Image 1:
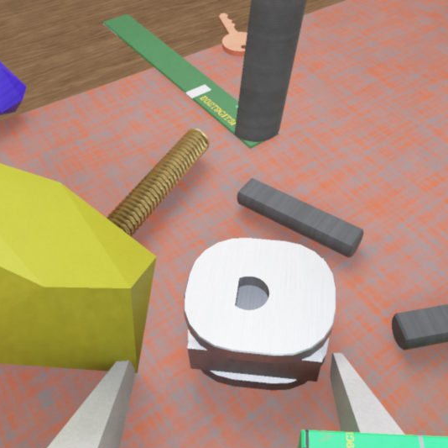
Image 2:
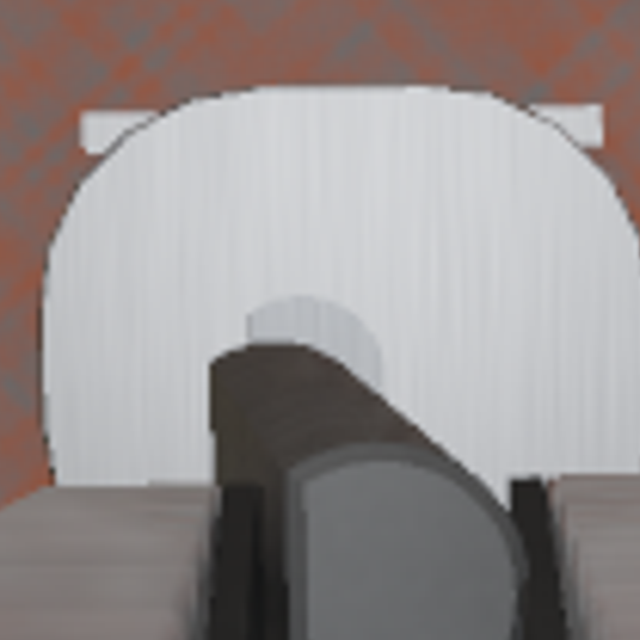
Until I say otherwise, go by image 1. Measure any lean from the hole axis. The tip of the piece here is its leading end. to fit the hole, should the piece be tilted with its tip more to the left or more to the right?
right
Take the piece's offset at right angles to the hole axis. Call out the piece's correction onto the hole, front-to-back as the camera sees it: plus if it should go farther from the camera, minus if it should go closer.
-1 mm
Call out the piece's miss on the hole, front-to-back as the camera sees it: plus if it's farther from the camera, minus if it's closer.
+1 mm
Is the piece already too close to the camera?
No
